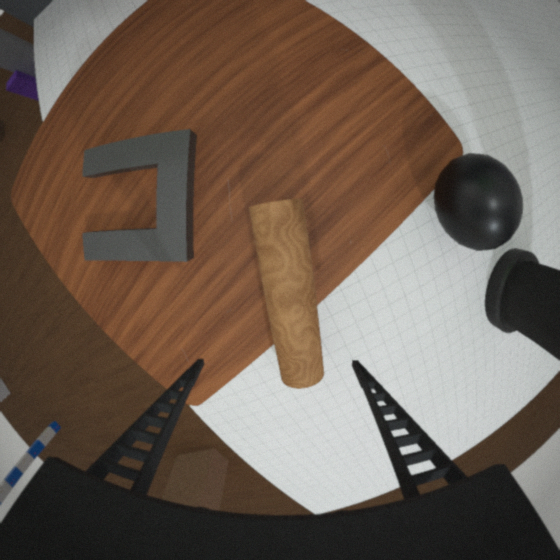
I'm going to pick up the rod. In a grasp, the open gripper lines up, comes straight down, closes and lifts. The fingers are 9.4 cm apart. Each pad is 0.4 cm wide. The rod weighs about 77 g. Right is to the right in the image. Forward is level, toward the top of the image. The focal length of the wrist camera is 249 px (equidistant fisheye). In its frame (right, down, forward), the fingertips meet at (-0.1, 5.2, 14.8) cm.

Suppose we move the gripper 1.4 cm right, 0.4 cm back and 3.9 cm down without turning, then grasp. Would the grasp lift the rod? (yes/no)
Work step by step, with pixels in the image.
Open fingertips: (236, 339) and (355, 339)
Their height above the table: 1.2 cm
Way in: clear.
The fingers overlap it by 2.3 cm from their tips.
Width at the pads: 3.5 cm
Once gripped, the pads press on it about 10° from head-on.
Weight: about 77 g
Center of mass: (291, 298), 3.6 cm horizontally from the middle of where it's gripped
The pads can hold that.
Answer: yes

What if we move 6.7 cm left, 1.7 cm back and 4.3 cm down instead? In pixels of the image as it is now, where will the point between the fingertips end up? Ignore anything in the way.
(197, 349)

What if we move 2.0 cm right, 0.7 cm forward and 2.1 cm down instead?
(306, 339)

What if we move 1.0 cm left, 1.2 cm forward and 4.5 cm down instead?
(264, 317)
